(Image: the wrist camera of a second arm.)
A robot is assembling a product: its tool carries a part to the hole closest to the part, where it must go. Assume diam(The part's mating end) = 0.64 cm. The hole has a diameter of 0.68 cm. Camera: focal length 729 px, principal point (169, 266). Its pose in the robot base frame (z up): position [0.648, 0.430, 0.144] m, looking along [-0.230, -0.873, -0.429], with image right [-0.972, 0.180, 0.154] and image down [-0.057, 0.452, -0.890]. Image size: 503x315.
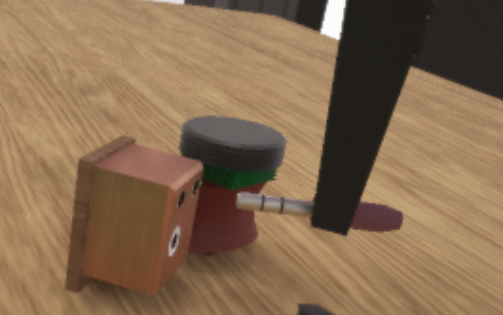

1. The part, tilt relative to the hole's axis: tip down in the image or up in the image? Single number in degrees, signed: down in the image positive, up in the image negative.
8
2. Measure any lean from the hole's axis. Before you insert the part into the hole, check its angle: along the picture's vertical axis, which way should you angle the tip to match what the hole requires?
Up
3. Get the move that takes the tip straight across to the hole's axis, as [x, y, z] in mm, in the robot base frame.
[-0.1, -0.1, -5.7]
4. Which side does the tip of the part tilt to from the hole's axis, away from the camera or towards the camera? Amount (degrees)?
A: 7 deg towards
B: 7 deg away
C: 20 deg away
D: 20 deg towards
D
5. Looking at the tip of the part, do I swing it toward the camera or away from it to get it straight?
Away
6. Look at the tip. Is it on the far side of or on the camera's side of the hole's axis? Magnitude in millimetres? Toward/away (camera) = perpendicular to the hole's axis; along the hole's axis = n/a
Can't tell exactly from this view: probably between 5.0 mm to the camera's side and 7.0 mm to the far side. I'd look again from closer, or from another side.
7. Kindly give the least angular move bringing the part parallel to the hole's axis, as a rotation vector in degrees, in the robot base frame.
[0, -1, -22]
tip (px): (236, 199)
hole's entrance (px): (181, 199)
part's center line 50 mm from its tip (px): (364, 216)
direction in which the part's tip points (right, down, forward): [-0.99, -0.12, -0.09]
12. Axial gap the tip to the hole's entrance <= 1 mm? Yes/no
no
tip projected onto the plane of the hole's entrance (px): (183, 185)
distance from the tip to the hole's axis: 5.7 mm
